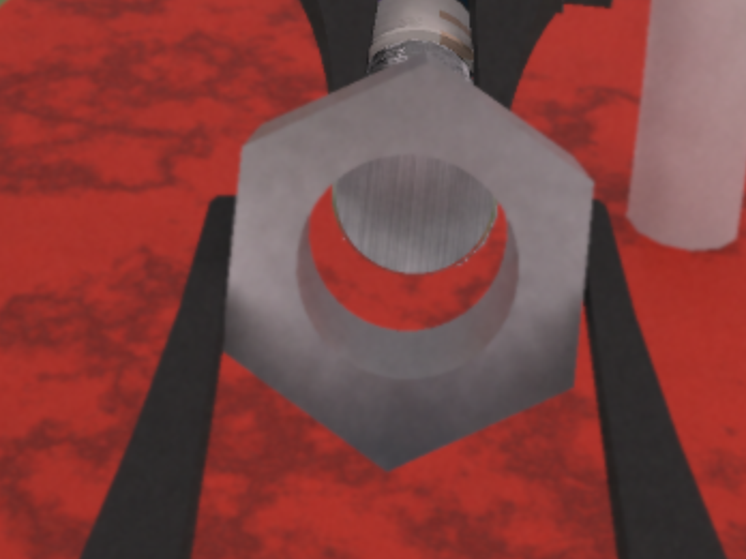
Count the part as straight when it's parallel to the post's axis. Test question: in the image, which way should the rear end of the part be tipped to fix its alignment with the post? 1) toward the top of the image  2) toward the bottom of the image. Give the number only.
2
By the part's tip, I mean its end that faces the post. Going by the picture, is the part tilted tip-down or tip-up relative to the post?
tip-down
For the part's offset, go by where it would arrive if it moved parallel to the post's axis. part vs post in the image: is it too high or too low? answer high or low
high
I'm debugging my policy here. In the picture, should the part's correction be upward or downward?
Downward
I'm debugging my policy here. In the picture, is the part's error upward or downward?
Upward
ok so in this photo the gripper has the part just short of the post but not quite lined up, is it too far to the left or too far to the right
too far to the left
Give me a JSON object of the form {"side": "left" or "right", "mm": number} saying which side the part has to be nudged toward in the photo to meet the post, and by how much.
{"side": "right", "mm": 1}
